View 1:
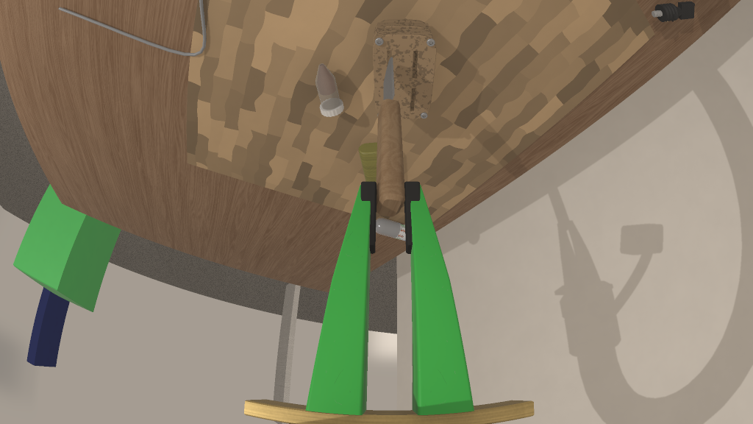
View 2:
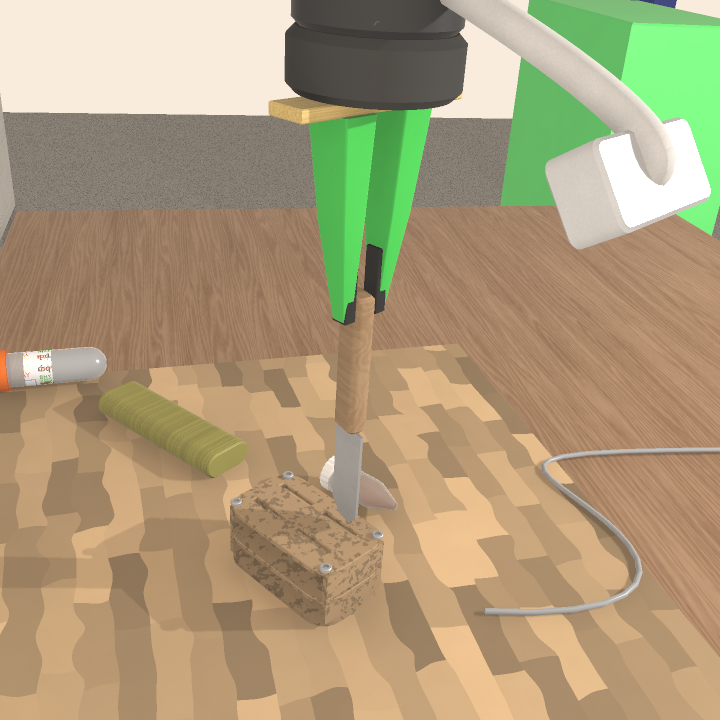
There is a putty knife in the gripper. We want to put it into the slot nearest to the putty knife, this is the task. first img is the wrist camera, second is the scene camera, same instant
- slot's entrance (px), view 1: [389, 65]
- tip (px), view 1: [387, 65]
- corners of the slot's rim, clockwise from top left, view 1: [387, 51], [391, 51], [391, 78], [388, 78]
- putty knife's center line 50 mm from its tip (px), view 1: [388, 99]
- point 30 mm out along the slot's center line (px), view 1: [390, 83]
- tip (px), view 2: [344, 517]
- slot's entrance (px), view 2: [339, 523]
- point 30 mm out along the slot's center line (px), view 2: [341, 481]
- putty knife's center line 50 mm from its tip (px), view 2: [348, 444]
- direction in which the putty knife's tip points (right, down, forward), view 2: [-0.06, 0.88, 0.47]
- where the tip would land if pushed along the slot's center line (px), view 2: [343, 523]
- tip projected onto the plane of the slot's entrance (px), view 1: [387, 63]
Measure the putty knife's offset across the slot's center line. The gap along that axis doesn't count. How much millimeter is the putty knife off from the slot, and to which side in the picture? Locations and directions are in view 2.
2.5 mm to the right
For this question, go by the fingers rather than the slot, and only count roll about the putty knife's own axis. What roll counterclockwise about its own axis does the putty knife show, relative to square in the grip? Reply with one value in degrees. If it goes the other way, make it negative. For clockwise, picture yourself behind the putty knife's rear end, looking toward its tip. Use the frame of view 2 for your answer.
-13.8
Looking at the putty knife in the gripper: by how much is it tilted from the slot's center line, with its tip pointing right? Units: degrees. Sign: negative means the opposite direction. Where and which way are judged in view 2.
0.0
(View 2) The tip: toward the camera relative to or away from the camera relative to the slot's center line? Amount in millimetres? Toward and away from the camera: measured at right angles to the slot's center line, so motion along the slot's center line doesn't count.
toward, 0.1 mm
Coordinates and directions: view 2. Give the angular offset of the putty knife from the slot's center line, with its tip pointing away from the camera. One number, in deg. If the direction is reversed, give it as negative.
0.0
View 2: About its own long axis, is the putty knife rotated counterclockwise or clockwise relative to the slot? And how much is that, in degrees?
clockwise, 13.8°
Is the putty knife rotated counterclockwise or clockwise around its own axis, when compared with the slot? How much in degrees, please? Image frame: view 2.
clockwise, 13.8°
